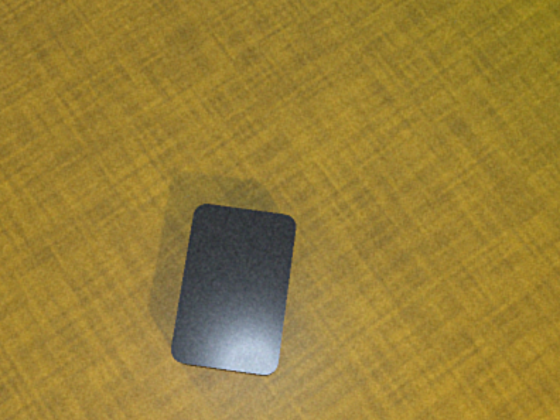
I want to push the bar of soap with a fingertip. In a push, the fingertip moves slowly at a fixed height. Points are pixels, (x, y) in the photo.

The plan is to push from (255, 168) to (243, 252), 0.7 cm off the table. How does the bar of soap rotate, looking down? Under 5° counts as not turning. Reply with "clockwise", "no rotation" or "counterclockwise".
no rotation
